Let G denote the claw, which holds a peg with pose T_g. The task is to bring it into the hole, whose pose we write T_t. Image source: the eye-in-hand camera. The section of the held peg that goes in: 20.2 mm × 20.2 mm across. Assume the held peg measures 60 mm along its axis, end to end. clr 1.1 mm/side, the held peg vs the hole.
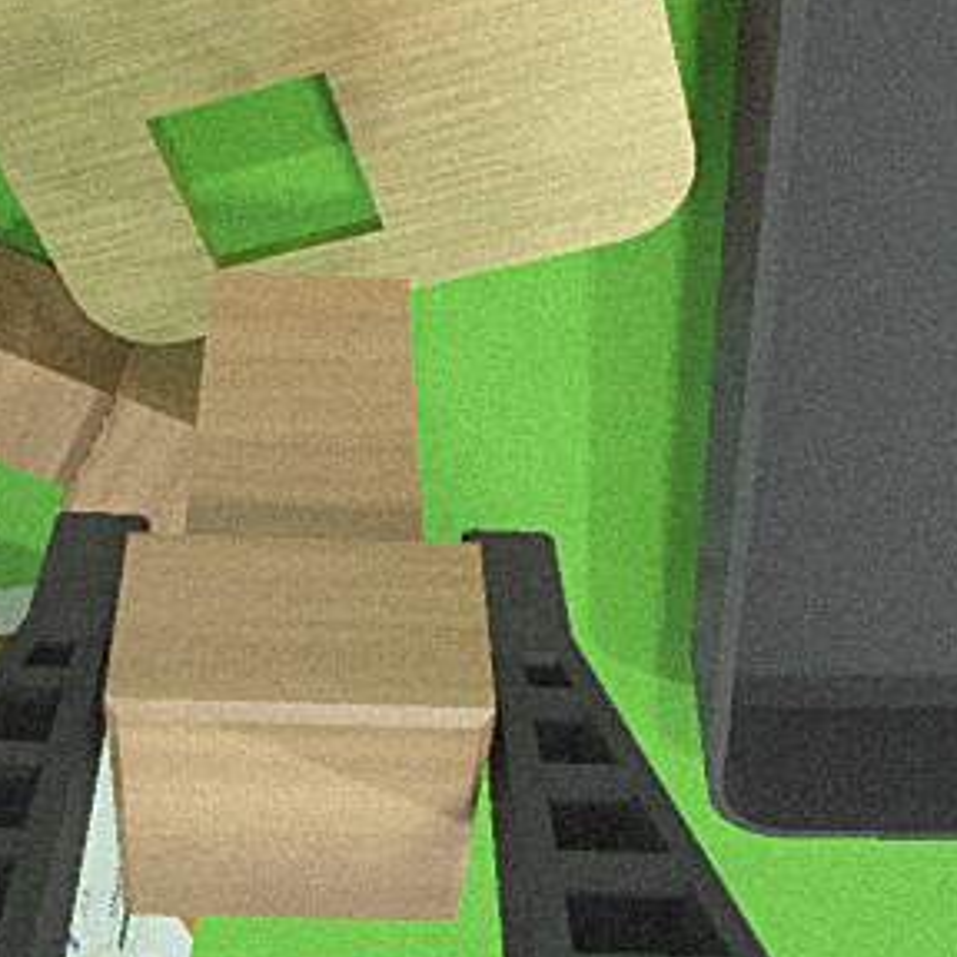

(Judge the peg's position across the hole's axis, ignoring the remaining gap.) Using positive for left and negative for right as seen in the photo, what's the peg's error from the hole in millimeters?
-8.0 mm
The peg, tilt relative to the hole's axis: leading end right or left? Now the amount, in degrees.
4 degrees left
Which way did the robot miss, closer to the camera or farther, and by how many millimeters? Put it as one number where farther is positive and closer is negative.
+3.0 mm
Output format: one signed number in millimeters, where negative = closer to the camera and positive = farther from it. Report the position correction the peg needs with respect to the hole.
-3.0
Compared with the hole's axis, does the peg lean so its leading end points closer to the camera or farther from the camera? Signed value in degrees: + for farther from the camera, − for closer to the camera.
2
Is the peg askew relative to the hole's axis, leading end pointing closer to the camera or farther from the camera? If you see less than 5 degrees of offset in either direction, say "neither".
neither
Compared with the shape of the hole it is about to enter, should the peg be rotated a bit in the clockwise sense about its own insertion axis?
No
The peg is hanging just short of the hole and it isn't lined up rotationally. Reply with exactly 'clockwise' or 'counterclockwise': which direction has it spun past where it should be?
clockwise
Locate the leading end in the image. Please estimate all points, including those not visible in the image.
(307, 351)
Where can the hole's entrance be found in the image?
(267, 176)
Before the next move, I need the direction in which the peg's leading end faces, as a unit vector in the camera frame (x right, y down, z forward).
[-0.01, -0.66, 0.75]
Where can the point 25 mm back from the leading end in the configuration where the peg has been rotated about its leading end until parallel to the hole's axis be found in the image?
(283, 515)
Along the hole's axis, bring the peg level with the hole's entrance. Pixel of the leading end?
(328, 208)
